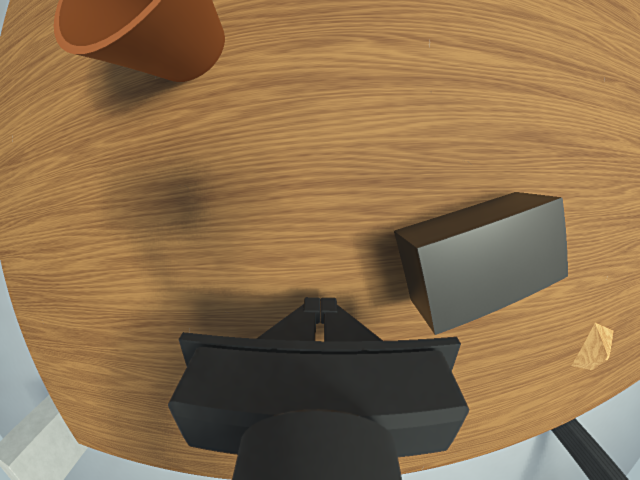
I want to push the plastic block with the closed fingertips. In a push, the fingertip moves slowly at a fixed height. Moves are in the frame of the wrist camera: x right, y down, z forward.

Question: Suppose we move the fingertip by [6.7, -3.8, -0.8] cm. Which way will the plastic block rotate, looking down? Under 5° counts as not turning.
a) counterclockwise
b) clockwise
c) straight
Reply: b

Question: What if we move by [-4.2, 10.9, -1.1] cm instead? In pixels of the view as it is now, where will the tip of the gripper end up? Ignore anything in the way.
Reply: [254, 465]

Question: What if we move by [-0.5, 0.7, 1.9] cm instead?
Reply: [311, 308]

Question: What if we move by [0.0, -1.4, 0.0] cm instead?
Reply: [320, 278]
